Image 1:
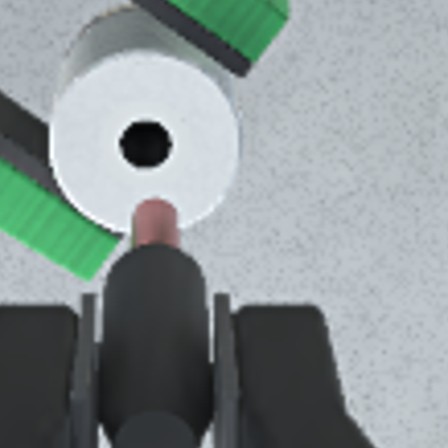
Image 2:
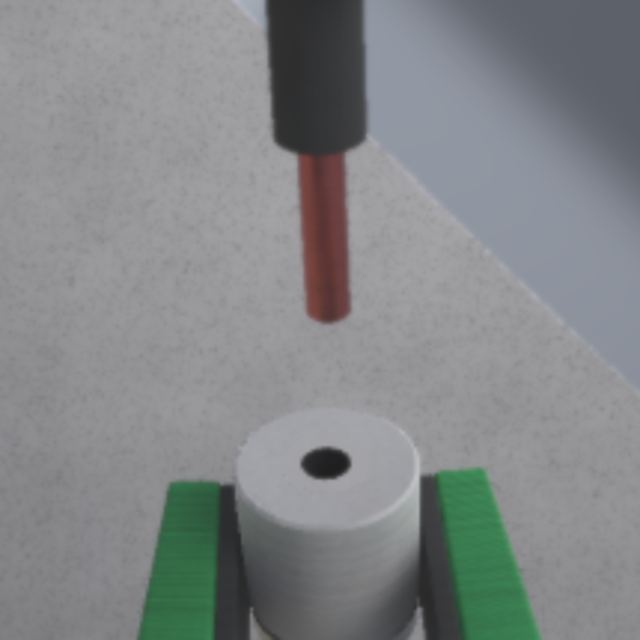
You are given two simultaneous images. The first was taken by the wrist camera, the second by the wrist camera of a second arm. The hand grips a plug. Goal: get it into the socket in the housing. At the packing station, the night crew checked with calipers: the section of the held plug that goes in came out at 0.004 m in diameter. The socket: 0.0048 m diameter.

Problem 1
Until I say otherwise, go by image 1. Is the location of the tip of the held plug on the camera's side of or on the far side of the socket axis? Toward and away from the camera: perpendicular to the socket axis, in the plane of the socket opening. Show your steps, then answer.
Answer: Image 1: tip at (155, 218), socket at (145, 144)
Image 2: tip at (328, 315), socket at (325, 463)
Let g be the gap along the axis, d the offset away from image 1's camera, and s the offset to the right in image 1
s ≈ 0.9 mm
In image 1 it looks 6.2 mm out along the axis: 0.27 g + 0.96 d - 0.01 s = 6.2
In image 2 it looks 13.3 mm out along the axis: 0.73 g + 0.39 d + 0.56 s = 13.3
Solving: g = 16.6 mm, d = 1.8 mm
Final answer: Far side
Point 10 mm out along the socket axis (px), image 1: (145, 175)
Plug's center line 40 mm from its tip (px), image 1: (155, 408)
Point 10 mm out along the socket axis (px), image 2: (321, 385)
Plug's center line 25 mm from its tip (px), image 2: (316, 54)
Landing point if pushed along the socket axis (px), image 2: (335, 450)
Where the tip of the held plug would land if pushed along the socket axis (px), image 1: (155, 163)
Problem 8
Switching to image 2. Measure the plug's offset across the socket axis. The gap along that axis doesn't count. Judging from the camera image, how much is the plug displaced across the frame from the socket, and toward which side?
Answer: 1.0 mm toward the right
